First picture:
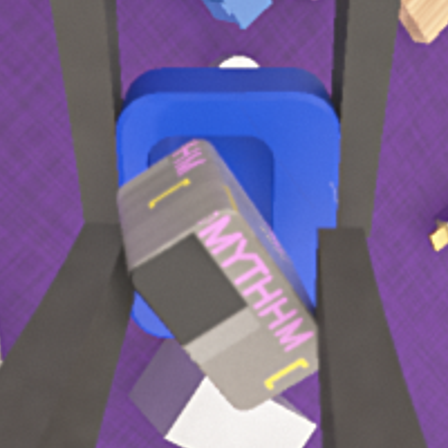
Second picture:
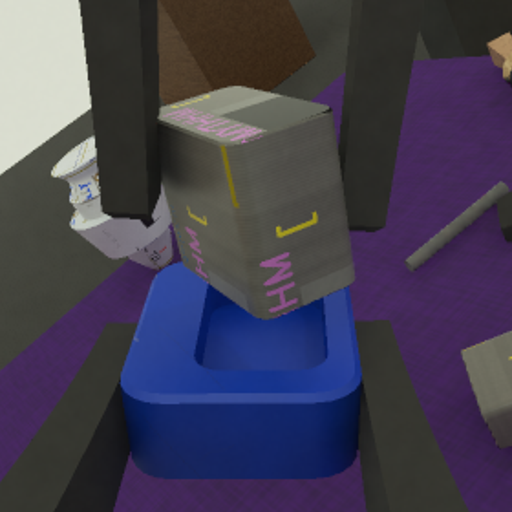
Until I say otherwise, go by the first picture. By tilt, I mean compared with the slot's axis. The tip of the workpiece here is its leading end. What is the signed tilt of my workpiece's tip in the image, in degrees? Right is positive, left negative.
-9°

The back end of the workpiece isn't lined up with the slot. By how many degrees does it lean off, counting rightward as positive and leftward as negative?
+9°

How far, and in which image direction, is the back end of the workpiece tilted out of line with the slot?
9° to the right

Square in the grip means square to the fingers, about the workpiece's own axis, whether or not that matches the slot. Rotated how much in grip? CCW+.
+31°

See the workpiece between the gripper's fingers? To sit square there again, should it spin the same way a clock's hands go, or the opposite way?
It should spin the same way as a clock's hands, by 31°.

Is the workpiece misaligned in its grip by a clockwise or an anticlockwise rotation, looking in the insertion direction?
Anticlockwise

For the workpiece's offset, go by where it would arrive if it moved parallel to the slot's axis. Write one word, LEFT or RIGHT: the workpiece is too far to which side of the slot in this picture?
LEFT

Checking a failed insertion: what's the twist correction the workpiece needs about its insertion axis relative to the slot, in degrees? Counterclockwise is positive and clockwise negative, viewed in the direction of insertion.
-31°

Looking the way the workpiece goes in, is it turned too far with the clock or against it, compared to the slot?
Against it

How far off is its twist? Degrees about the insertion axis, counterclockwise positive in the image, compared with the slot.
+31

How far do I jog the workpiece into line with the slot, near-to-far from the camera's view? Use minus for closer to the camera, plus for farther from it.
+4.4 mm

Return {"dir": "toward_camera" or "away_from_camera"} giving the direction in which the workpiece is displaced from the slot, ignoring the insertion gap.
{"dir": "toward_camera"}

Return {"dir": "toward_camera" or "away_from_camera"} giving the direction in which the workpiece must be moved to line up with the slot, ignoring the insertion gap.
{"dir": "away_from_camera"}
